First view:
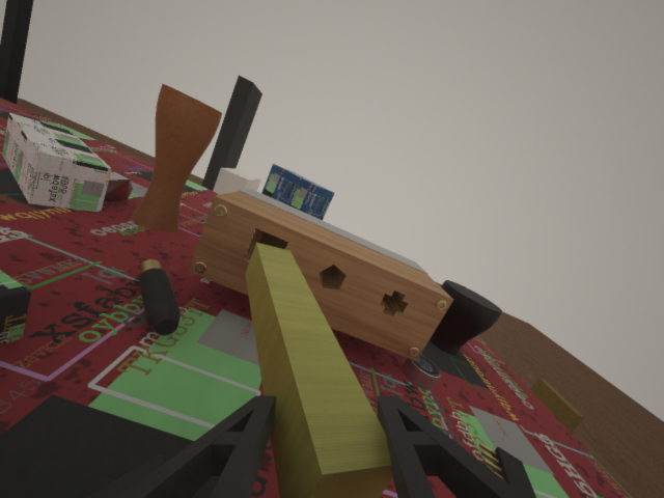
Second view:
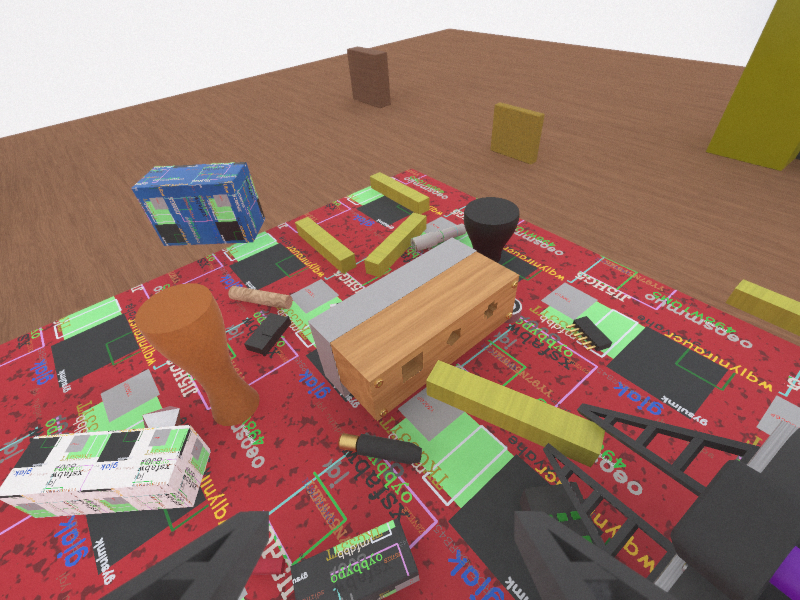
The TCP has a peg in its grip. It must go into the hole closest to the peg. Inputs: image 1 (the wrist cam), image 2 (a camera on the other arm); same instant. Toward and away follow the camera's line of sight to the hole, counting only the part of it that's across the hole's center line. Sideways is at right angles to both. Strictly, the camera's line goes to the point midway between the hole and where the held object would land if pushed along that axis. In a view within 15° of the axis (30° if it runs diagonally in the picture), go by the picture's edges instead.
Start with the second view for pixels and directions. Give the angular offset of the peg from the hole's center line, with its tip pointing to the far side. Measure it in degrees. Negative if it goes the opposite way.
-10
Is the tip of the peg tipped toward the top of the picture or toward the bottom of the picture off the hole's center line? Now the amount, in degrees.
Down, 17°
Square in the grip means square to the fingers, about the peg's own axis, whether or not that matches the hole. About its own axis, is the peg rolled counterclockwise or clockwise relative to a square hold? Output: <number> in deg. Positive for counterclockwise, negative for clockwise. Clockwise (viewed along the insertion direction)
-24
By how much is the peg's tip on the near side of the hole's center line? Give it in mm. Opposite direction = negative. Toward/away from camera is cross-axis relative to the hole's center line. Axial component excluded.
-2.2
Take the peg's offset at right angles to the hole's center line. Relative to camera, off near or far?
Far
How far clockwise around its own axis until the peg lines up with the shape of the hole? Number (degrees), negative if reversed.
3
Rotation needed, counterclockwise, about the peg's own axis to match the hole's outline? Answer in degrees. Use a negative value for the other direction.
-3
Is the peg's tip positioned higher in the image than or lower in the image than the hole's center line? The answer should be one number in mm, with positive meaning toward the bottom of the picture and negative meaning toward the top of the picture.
-3.4
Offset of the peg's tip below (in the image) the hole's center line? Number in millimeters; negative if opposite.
-3.4
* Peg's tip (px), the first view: (268, 262)
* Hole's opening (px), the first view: (266, 250)
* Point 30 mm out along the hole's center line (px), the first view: (252, 269)
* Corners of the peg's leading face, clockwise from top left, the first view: (256, 242), (290, 250), (278, 280), (245, 274)
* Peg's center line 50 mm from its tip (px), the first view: (289, 329)
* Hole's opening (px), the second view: (413, 367)
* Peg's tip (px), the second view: (432, 377)
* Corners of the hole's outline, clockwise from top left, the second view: (401, 366), (422, 351), (423, 368), (403, 383)
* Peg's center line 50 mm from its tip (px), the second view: (510, 410)
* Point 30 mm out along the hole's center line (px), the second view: (446, 396)
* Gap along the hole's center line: 13.9 mm
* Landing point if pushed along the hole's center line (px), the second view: (417, 364)
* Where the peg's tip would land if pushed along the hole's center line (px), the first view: (272, 254)
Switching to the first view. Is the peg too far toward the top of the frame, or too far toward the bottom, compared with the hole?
Too far toward the bottom
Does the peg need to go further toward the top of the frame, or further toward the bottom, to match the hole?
Further toward the top
